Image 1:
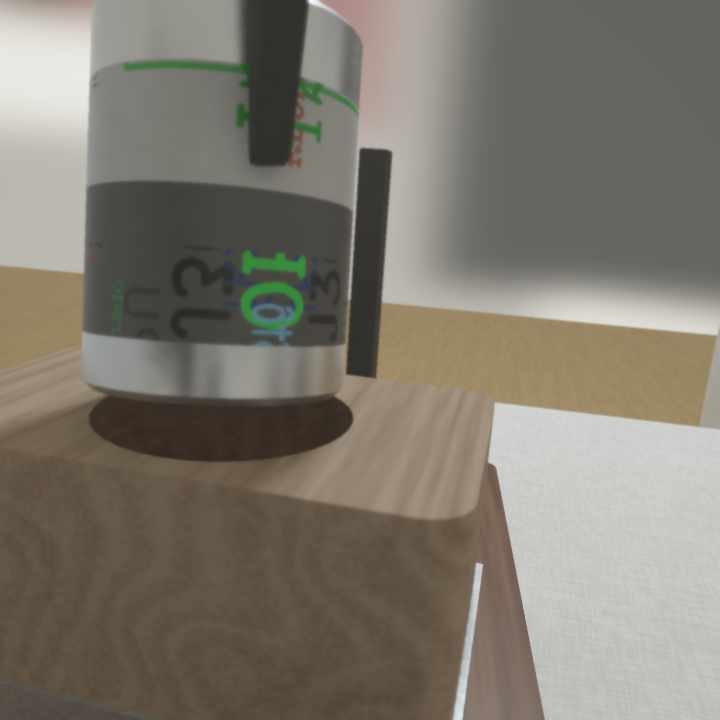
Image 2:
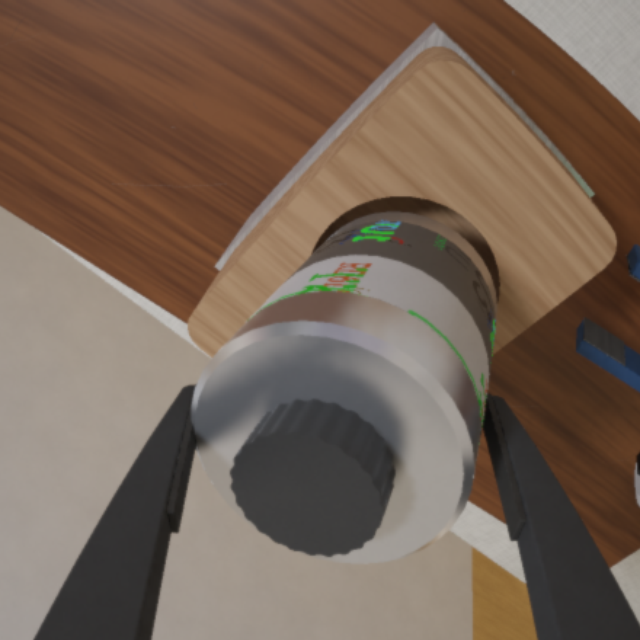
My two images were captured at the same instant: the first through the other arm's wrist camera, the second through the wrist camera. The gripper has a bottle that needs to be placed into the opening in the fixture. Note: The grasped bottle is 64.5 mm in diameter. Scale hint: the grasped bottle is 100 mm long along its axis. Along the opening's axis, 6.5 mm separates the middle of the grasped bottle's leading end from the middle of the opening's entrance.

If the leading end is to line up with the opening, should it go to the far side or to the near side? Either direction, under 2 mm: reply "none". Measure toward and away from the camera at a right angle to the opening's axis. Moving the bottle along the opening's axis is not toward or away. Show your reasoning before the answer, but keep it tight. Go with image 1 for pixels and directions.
Image 1: leading end at (216, 387), opening at (225, 411)
Image 2: leading end at (400, 304), opening at (402, 289)
Let g be the gap along the axis, d the offset away from image 1's camera, and s the offset to the right in image 1
s ≈ -2.5 mm
In image 1 it looks 6.0 mm out along the axis: 0.94 g + 0.33 d = 6.0
In image 2 it looks -0.3 mm across the axis (right is positive): -0.96 d + 0.29 s = -0.3
Solving: g = 6.5 mm, d = -0.4 mm
Final answer: none
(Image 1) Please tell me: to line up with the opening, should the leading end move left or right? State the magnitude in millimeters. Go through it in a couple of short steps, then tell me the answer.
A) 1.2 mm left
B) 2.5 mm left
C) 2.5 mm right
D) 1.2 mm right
Leading end at (216, 387), opening at (225, 411)
Gap along the axis ≈ 6.5 mm
Pushed straight in, it lands at (216, 411)
Its miss has a component of 9.7 px left
Scale that way ≈ 3.95 px/mm
Offset = 9.7 / 3.95 = 2.5 mm
Final answer: C
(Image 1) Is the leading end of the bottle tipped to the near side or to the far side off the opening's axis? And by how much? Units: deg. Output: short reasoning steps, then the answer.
If it were straight, the bottle would be seen about 73° from end-on
It's seen about 83° from end-on
Its tail end leans 83 - 73 = 10° to the far side, so its leading end points to the near side
Final answer: 10° to the near side
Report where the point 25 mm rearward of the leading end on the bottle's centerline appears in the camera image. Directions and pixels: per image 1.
(220, 289)
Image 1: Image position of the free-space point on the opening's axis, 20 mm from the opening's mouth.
(227, 335)
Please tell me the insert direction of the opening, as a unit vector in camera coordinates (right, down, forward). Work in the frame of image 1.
[-0.06, 0.97, 0.25]
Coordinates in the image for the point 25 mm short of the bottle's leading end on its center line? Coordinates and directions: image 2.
(384, 336)
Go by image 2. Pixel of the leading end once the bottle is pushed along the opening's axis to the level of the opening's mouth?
(401, 295)
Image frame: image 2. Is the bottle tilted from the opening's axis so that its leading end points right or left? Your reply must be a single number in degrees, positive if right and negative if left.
9
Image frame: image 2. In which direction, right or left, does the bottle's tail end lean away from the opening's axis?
left
